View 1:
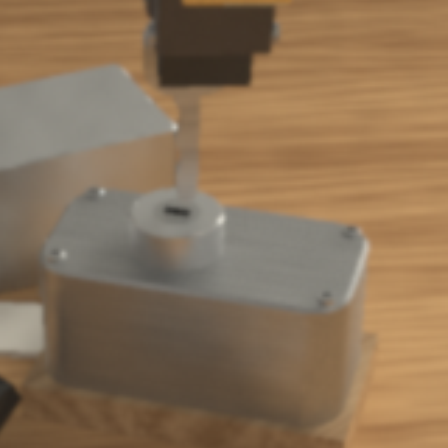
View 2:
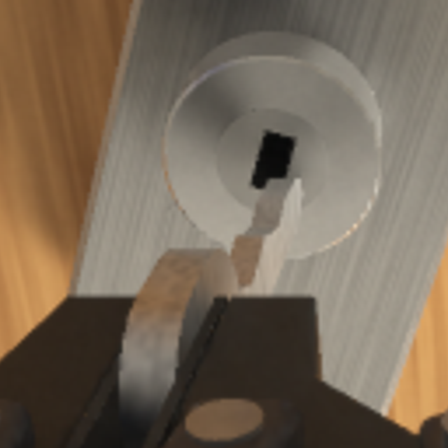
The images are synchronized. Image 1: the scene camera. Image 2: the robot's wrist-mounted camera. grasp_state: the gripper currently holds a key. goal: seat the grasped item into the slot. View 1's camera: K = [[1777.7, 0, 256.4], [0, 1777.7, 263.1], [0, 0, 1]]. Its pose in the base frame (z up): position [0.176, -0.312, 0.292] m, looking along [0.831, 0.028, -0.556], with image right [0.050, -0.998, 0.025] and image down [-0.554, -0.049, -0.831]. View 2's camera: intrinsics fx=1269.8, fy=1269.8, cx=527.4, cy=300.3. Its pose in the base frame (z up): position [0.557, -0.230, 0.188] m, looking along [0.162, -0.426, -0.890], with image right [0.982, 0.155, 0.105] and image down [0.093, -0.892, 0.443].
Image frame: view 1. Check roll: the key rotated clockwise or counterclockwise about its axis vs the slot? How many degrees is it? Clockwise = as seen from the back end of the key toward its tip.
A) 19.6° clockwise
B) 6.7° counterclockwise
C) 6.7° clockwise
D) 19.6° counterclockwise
D
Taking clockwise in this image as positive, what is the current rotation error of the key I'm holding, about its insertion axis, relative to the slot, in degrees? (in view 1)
-19.6°
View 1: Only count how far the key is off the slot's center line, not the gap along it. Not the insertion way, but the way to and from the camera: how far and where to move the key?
1.7 mm closer to the camera
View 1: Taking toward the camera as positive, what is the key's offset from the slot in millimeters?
-1.7 mm
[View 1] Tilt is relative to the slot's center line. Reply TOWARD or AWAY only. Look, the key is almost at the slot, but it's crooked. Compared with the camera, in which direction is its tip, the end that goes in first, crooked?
AWAY
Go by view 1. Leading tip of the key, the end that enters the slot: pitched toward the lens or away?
Away
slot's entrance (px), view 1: (176,211)
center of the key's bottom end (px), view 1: (184,201)
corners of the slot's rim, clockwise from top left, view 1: (165,206), (191,210), (188,217), (161,213)
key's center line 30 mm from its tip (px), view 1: (187,102)
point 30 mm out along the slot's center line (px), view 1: (176,105)
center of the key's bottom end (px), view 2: (288,186)
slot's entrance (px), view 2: (273,162)
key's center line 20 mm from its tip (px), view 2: (252,266)
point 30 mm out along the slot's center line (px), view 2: (247,282)
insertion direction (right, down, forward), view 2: [-0.11, -0.44, 0.89]
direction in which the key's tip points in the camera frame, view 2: [0.00, -0.46, 0.89]
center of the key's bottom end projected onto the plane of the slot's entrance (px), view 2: (289,180)
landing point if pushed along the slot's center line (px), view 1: (184,207)
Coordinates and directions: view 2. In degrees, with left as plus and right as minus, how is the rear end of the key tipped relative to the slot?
+5.7°
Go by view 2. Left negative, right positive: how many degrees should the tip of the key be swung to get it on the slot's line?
-5.7°
